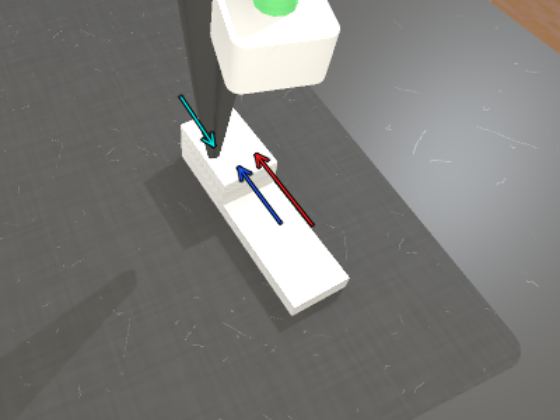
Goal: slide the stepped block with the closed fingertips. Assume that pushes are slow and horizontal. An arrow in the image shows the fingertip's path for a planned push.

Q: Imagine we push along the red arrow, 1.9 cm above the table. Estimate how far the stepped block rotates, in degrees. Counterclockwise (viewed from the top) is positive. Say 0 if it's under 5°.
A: 20
